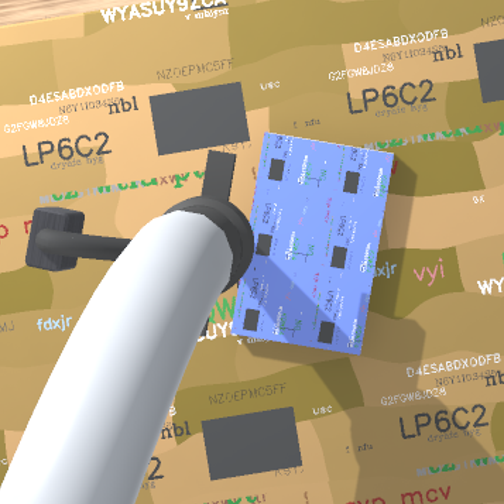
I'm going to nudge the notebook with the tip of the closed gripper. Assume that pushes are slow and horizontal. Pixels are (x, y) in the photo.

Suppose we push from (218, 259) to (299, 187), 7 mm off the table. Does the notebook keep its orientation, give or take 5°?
No
